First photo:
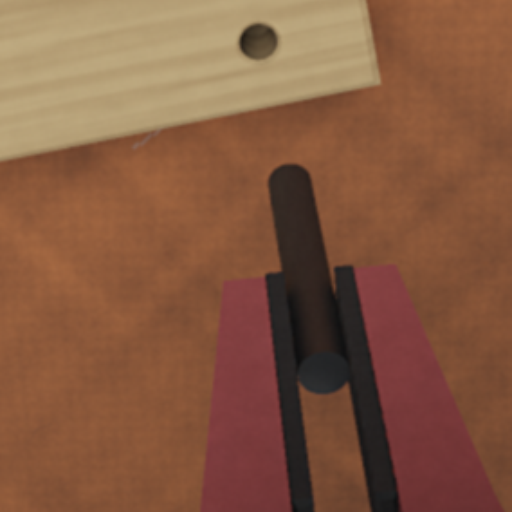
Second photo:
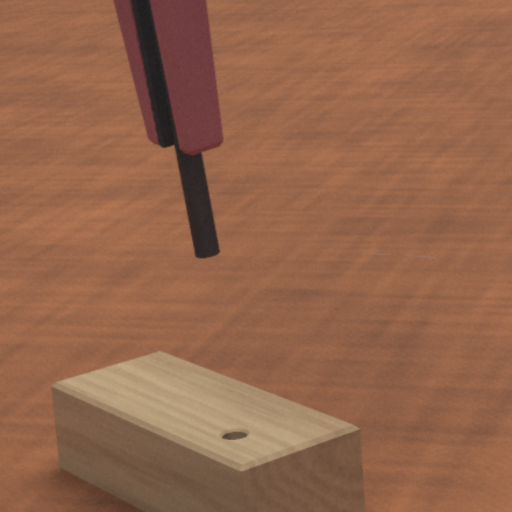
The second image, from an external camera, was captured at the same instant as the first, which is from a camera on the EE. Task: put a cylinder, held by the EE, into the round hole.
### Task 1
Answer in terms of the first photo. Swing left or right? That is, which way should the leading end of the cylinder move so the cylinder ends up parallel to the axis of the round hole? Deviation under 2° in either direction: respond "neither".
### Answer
neither

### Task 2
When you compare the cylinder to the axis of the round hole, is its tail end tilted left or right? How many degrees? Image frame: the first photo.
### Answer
0°

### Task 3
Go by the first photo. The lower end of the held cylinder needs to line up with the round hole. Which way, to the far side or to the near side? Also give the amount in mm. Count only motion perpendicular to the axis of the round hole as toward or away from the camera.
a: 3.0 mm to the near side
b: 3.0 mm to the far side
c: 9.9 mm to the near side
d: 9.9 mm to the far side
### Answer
a

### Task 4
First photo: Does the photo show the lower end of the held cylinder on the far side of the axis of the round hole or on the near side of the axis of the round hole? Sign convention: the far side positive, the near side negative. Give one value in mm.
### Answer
3.0

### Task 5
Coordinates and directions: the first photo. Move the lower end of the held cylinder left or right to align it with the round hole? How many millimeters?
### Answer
0.9 mm left

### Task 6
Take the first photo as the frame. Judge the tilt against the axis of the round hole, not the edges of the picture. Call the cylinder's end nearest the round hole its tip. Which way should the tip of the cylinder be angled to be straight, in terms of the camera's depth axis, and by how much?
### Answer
Away from the camera, 7°
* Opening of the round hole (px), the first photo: x=258, y=43
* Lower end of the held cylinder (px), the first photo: x=289, y=182
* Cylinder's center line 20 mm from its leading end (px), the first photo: x=310, y=298
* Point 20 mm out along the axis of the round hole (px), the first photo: x=268, y=105
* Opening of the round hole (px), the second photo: x=234, y=434
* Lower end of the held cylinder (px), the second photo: x=207, y=253
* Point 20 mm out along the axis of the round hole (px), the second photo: x=225, y=324
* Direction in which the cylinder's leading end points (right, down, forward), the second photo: [0.16, 0.94, 0.29]
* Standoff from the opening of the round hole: 33.5 mm
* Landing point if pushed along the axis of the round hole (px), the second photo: x=223, y=440
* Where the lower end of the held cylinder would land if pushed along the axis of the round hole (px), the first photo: x=270, y=66
